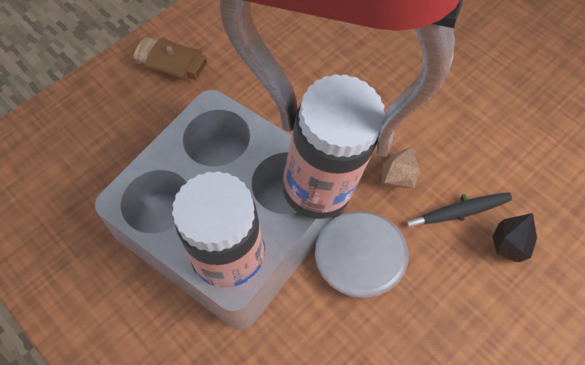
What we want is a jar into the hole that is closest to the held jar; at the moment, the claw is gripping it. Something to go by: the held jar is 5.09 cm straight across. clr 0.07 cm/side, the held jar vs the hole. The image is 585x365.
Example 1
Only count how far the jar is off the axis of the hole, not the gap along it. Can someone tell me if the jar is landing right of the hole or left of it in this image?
It's landing right of it.

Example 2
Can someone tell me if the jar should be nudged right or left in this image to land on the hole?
It should be nudged left.

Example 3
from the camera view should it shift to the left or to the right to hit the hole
to the left

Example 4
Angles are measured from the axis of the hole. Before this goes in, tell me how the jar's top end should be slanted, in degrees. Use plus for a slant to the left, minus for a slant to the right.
+8°

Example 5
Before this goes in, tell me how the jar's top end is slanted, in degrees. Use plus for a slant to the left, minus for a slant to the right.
-8°

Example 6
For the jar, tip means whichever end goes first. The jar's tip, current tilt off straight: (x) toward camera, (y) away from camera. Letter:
y

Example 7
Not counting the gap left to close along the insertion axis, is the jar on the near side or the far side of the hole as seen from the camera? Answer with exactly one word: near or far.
near

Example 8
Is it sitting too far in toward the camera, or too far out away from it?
Too far in toward the camera
